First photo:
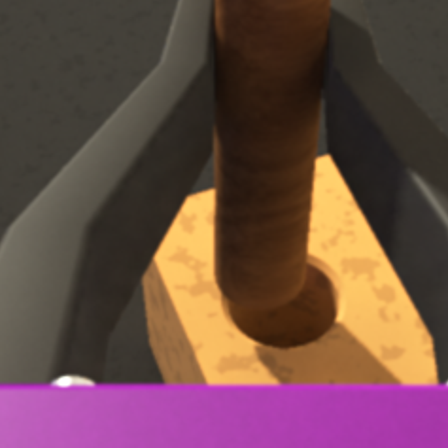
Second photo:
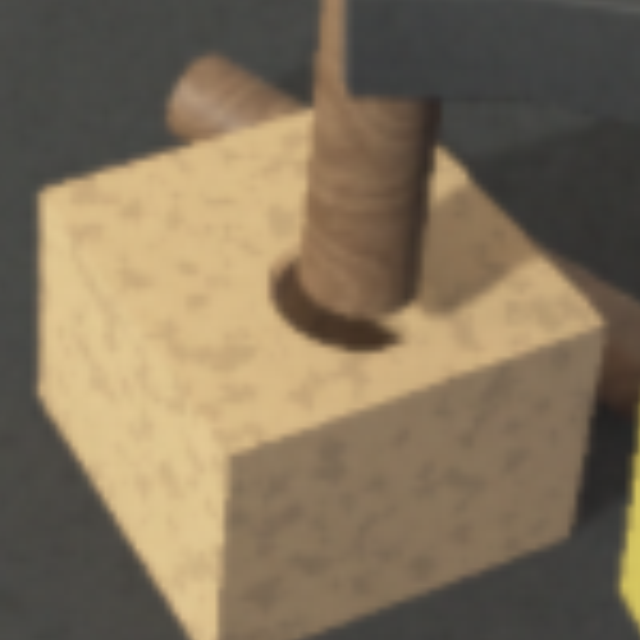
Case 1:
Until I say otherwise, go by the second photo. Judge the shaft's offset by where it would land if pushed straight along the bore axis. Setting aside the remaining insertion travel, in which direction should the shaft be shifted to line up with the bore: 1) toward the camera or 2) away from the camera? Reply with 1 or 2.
2

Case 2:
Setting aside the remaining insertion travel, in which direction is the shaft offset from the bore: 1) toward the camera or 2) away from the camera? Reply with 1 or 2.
1

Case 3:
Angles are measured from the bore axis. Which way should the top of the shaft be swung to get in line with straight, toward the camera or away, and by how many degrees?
Toward the camera, 2.3°

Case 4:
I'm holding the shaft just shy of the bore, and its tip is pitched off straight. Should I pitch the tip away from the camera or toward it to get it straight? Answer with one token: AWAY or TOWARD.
AWAY

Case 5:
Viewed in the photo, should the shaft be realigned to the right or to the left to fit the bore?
Left
